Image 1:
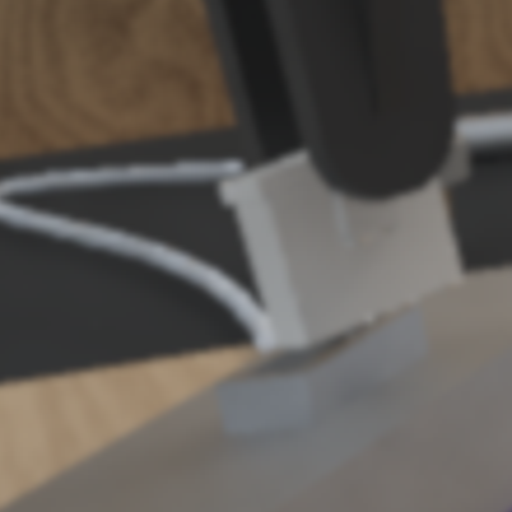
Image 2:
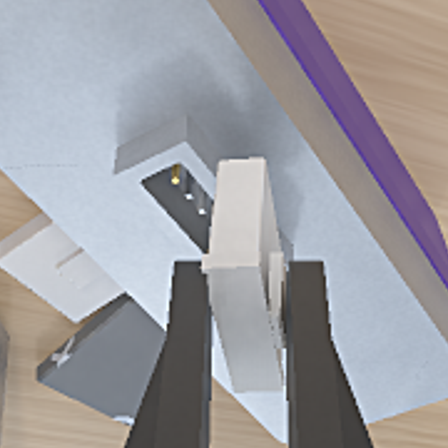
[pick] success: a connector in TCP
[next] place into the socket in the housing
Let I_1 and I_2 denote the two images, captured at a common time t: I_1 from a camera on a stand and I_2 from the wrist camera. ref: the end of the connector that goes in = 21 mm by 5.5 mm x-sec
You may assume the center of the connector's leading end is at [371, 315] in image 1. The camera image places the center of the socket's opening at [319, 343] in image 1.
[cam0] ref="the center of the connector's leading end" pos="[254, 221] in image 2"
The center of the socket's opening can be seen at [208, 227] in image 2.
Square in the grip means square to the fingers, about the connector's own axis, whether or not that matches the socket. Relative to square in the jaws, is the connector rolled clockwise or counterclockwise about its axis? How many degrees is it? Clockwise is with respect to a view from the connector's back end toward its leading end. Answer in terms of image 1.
8 deg counterclockwise

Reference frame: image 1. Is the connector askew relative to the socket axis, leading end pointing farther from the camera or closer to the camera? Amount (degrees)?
2 deg closer

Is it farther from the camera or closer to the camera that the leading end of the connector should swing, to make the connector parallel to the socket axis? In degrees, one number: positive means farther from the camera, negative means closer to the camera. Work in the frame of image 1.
2

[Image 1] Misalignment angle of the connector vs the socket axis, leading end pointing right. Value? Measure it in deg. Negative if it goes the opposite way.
4

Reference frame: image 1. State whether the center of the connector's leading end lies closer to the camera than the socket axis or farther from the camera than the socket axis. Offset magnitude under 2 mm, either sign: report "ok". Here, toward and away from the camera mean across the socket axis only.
closer

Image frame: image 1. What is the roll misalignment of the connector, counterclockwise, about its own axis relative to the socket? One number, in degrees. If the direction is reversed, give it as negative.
-23

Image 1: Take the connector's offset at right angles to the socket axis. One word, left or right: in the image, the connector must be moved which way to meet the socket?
left

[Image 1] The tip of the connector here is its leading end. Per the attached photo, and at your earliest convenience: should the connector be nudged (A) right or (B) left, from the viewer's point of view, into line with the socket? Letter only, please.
B
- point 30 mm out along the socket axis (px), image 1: [258, 47]
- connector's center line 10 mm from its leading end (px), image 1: [344, 218]
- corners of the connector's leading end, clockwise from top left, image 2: [217, 158], [265, 155], [286, 277], [243, 279]
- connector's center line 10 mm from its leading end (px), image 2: [249, 284]
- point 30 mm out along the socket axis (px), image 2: [200, 428]
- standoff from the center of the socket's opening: 2.2 mm
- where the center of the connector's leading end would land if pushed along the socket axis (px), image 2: [253, 209]
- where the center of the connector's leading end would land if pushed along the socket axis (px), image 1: [375, 337]

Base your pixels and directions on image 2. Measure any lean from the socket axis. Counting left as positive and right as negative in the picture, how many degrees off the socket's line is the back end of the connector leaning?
3°

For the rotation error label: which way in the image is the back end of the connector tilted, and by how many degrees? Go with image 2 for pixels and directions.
Left, 3°
